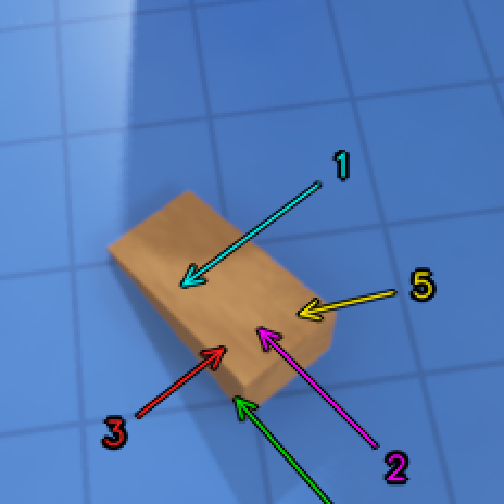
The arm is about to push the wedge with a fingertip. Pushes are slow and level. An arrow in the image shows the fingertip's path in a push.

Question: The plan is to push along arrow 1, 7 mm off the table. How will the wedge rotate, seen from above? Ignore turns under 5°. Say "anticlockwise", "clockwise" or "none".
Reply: anticlockwise

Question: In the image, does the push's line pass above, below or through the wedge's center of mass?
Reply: Above it

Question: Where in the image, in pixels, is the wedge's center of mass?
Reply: (232, 307)
